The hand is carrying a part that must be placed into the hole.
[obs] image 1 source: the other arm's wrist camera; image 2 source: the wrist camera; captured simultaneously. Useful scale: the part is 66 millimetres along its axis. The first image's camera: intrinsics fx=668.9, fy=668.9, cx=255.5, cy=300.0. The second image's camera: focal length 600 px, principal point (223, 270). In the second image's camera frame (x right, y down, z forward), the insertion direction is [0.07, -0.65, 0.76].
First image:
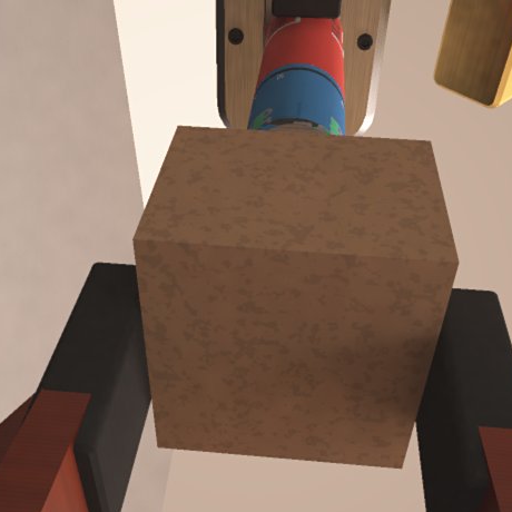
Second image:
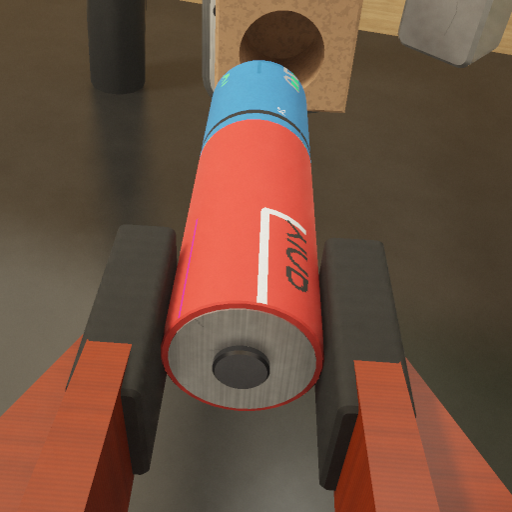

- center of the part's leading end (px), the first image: (292, 168)
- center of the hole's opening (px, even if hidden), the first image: (284, 240)
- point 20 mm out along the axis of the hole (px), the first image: (291, 167)
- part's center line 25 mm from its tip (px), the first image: (298, 106)
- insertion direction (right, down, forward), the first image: [-0.09, 0.65, -0.76]
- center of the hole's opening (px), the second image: (281, 54)
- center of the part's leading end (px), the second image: (258, 106)
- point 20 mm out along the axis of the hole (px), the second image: (281, 91)
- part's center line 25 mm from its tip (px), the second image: (254, 174)
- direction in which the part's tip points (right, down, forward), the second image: [0.07, -0.65, 0.76]
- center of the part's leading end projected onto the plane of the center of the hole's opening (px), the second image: (262, 53)
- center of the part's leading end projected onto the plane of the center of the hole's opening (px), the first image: (283, 265)

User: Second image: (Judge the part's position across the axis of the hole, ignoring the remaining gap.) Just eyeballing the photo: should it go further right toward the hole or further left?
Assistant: It should go further right.

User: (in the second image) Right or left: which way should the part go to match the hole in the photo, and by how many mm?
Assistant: Right, 4.4 mm
